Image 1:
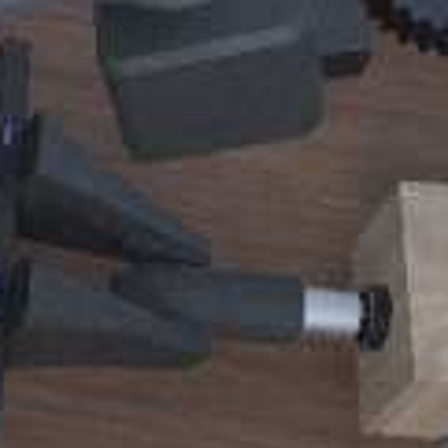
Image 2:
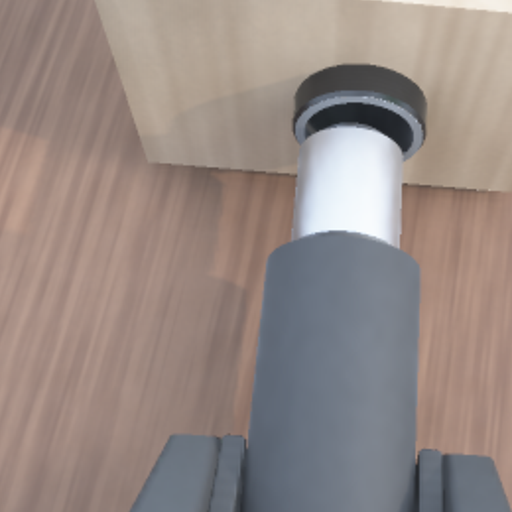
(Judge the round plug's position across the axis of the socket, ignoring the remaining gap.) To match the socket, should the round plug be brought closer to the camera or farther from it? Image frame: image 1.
Closer
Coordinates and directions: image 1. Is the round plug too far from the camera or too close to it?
Too far from the camera, by 1 mm.
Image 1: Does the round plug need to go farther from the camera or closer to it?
Closer to the camera, by 1 mm.
